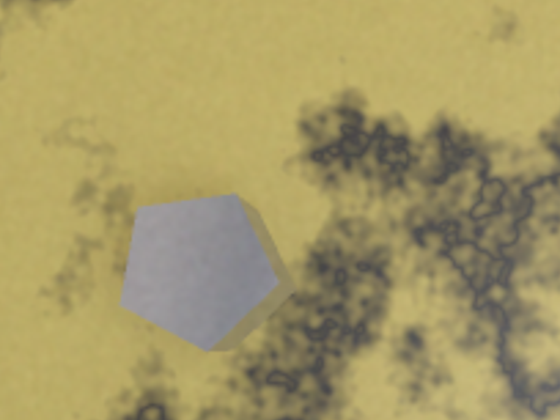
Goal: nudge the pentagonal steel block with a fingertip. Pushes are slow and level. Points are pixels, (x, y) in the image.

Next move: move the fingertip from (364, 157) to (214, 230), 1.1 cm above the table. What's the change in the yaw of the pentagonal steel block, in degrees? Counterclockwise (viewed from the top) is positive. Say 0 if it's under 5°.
38
